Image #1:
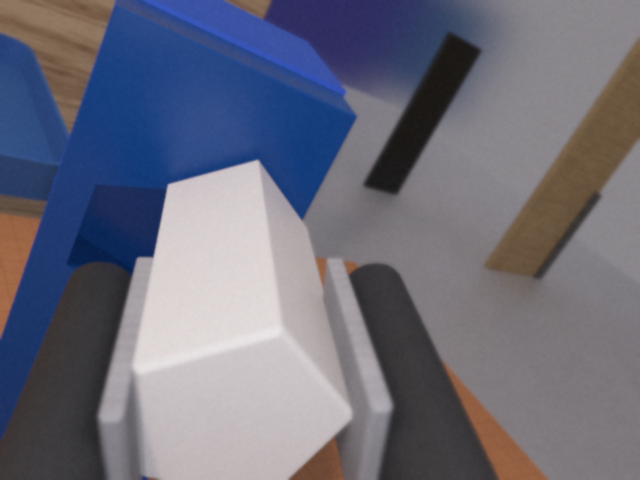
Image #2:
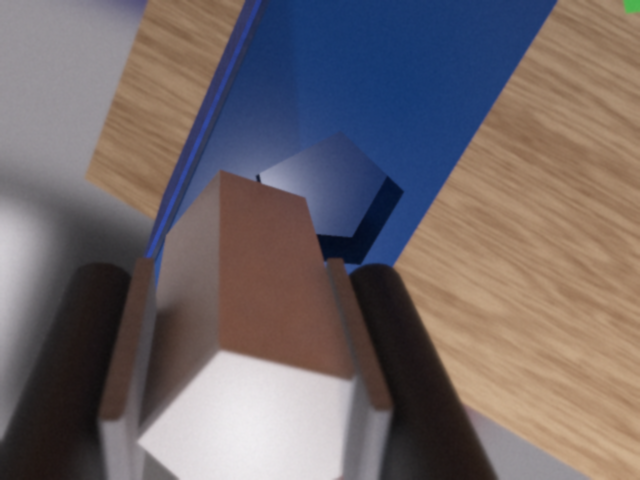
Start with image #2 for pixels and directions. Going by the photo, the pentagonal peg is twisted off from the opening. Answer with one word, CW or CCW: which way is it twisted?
CCW
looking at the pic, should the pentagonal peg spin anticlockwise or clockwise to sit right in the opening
clockwise
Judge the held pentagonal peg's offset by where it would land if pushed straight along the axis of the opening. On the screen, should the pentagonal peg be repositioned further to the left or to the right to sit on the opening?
It should be repositioned further to the right.
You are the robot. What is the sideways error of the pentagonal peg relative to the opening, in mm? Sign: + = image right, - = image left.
-16 mm
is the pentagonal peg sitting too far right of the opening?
no
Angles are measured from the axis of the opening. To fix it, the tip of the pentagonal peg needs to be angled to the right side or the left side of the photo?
It needs to be angled to the right side.
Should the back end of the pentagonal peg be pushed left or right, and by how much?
Left, 2°
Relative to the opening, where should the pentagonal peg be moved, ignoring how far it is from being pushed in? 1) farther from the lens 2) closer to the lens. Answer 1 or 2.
2
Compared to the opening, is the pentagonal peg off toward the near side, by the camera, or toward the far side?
Toward the far side, 3 mm.
